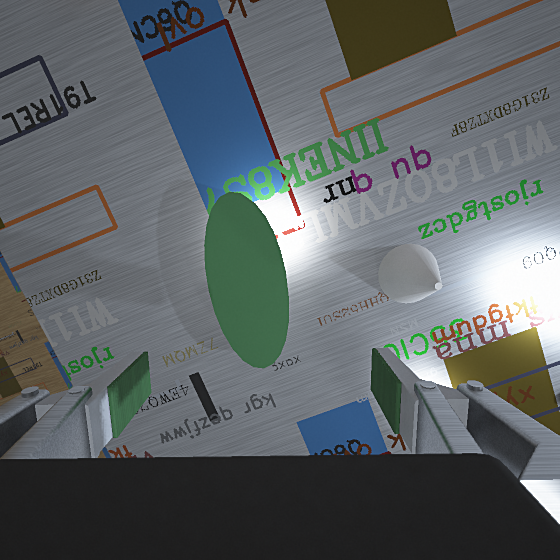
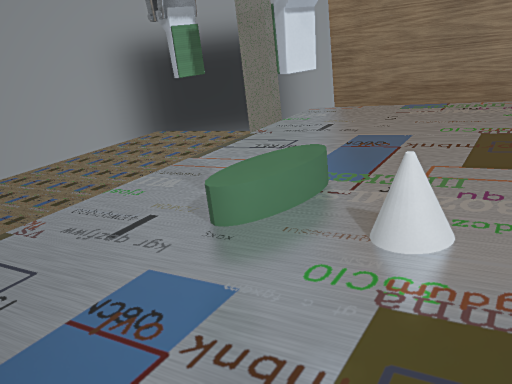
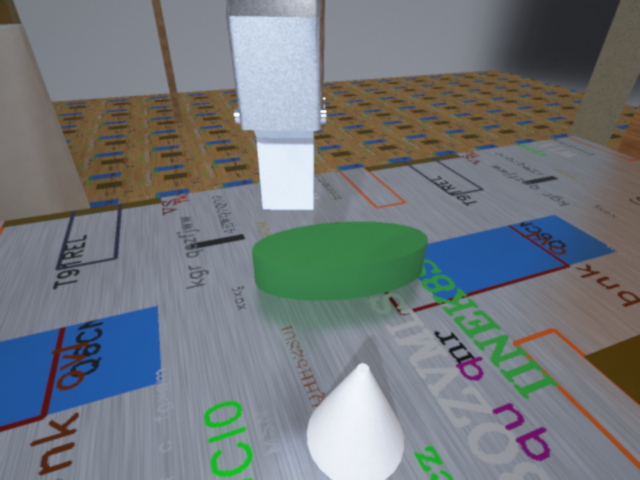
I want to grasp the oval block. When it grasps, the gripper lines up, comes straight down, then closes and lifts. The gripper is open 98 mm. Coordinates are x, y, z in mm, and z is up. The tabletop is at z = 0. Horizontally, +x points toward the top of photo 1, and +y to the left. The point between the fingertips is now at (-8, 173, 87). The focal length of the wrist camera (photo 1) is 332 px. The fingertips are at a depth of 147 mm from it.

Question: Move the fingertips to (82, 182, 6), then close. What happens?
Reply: A finger catches its edge, and pushes it aside.

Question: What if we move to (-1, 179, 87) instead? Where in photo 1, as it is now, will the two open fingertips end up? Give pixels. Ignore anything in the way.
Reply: (134, 358) and (357, 355)

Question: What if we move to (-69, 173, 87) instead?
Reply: (158, 492) and (365, 489)

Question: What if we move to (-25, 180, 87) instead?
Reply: (137, 408) and (353, 405)

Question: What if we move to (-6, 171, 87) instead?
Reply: (154, 368) and (375, 365)

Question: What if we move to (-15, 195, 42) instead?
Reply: (143, 349) and (311, 346)

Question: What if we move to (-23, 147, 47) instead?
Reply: (225, 366) and (396, 363)

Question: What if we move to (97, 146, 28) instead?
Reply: (224, 151) and (398, 148)

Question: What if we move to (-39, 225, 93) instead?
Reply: (33, 442) and (253, 439)
